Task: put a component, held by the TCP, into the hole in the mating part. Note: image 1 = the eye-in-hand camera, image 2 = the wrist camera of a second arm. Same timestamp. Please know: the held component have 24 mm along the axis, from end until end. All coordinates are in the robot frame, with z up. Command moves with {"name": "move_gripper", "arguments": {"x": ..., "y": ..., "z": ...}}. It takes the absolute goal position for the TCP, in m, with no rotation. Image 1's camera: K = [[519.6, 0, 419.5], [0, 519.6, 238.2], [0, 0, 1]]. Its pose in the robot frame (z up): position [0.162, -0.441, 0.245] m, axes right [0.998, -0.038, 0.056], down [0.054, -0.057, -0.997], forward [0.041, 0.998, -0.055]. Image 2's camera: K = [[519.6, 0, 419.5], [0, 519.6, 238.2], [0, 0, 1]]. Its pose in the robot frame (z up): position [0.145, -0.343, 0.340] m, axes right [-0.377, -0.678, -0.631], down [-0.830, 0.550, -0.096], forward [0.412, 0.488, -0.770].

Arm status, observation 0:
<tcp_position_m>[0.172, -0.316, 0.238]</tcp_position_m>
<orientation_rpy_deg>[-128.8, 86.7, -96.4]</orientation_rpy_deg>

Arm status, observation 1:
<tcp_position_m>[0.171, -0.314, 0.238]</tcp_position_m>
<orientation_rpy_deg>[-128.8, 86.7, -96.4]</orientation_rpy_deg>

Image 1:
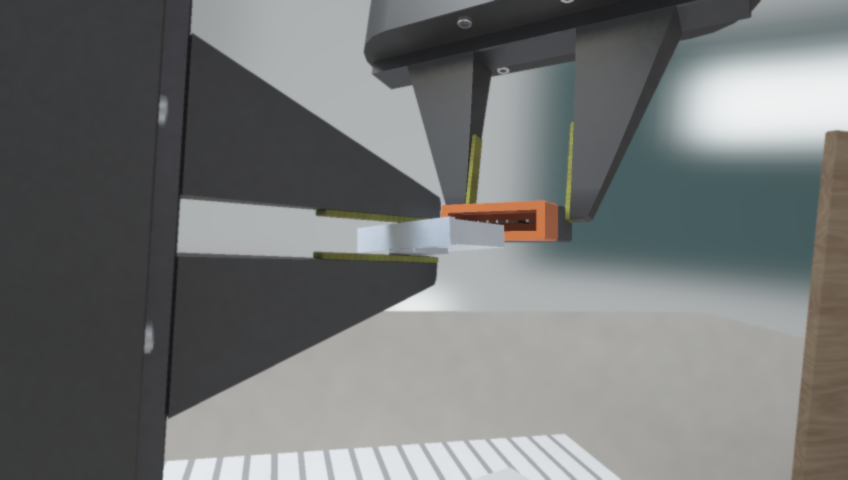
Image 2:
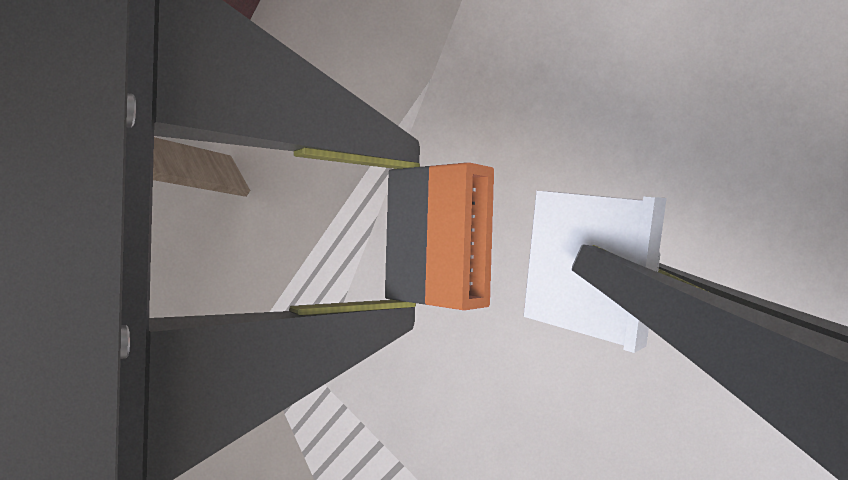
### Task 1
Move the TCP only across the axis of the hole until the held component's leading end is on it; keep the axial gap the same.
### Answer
{"name": "move_gripper", "arguments": {"x": 0.173, "y": -0.315, "z": 0.244}}

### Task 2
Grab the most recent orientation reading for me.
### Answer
[-128.8, 86.7, -96.4]

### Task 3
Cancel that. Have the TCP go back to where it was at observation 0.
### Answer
{"name": "move_gripper", "arguments": {"x": 0.172, "y": -0.316, "z": 0.238}}
